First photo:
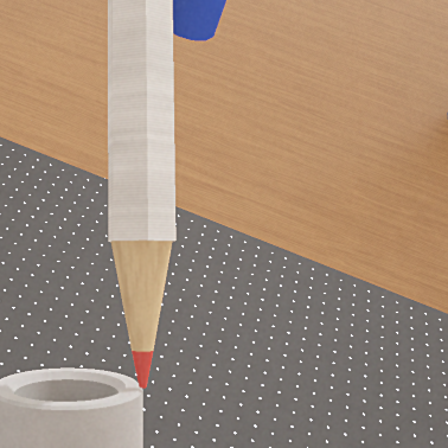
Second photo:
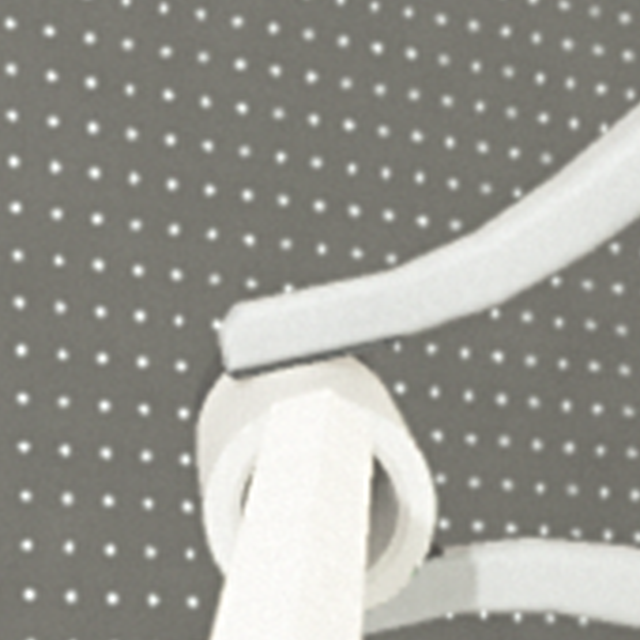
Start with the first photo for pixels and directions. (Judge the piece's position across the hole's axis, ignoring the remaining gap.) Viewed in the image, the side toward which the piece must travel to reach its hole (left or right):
Left

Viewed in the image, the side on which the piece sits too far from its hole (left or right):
Right

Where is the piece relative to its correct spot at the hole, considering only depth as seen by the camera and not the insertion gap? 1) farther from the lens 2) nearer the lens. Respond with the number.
2

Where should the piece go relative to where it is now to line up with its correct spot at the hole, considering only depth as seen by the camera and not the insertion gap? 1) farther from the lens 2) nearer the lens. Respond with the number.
1

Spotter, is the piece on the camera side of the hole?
Yes

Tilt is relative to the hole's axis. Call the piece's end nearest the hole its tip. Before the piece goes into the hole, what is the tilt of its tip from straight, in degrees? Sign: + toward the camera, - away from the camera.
+6°

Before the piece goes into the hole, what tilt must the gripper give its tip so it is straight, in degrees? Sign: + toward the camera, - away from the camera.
-6°

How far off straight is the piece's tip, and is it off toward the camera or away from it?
6°, toward the camera
